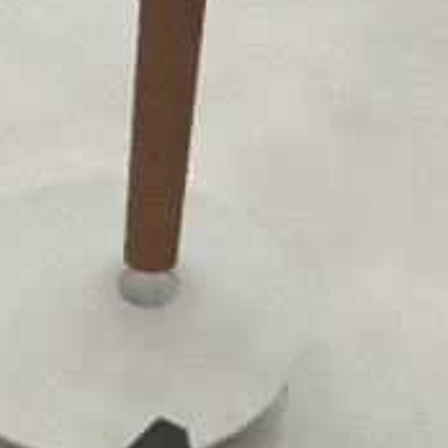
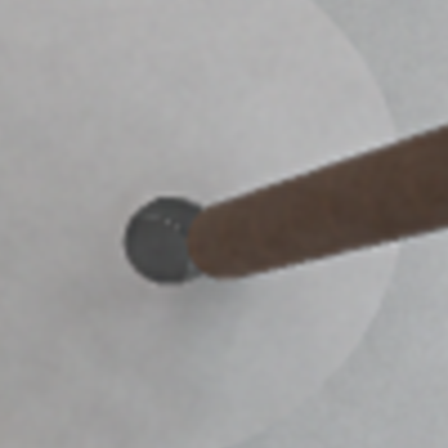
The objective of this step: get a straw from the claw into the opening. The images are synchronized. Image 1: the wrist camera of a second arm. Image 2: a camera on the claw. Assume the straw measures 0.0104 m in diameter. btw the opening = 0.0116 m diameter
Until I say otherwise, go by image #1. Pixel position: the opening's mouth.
(148, 285)

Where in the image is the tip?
(150, 256)

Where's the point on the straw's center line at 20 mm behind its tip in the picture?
(158, 167)

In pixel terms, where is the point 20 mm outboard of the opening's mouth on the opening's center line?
(152, 207)

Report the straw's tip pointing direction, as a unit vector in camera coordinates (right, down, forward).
[-0.04, 0.70, 0.72]

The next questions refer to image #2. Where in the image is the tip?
(227, 240)

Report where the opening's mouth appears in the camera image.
(172, 240)

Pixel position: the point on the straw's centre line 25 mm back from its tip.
(304, 218)

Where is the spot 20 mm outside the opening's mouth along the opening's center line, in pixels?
(208, 217)

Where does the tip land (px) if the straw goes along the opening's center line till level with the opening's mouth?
(225, 242)

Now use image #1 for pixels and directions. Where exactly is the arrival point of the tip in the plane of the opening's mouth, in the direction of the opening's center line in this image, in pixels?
(150, 261)

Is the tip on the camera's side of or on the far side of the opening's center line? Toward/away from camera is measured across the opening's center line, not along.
far side

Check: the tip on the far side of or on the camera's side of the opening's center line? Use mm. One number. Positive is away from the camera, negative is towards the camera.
6.5
